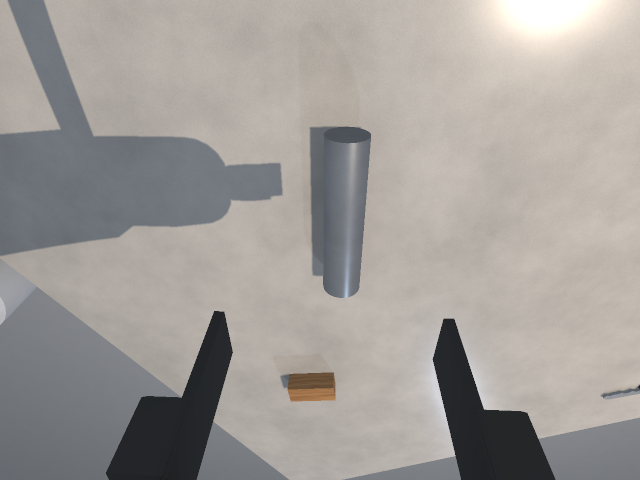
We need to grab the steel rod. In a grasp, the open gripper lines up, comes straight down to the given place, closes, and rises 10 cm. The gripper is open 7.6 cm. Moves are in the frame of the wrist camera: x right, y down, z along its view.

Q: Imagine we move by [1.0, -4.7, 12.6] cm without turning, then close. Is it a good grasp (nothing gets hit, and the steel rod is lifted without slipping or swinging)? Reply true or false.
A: true

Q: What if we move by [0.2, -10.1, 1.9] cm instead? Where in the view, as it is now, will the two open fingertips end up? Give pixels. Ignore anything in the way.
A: [245, 78] and [428, 79]

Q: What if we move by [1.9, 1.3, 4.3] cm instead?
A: [289, 336] and [448, 341]
